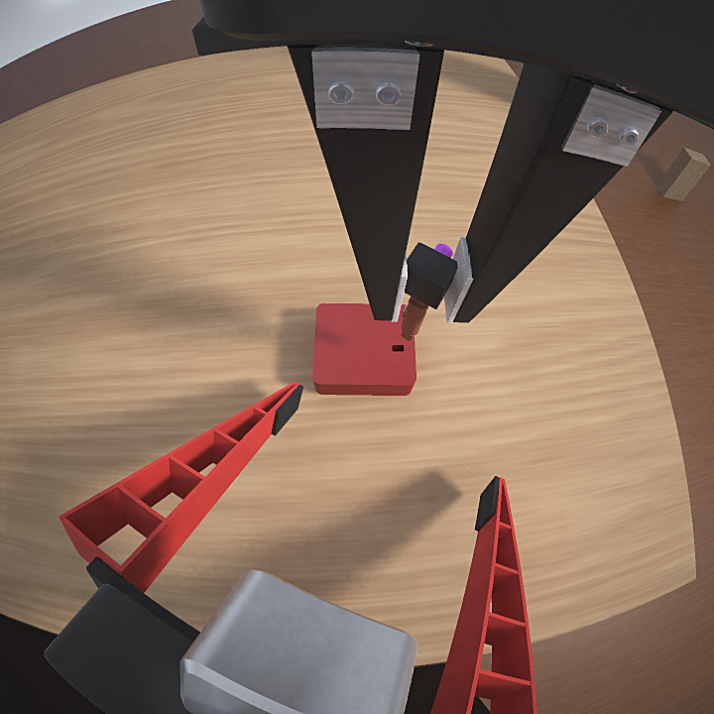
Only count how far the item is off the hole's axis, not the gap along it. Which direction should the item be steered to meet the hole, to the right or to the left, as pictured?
It should be steered to the left.
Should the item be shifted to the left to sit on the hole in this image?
Yes
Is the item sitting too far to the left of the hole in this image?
No
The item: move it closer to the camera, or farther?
Farther
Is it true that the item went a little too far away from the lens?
No
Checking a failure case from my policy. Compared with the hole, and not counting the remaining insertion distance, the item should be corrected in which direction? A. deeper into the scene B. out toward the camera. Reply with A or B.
A
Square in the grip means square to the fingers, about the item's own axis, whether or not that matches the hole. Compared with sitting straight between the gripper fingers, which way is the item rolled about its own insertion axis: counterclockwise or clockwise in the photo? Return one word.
clockwise
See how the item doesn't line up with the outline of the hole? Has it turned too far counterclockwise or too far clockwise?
clockwise
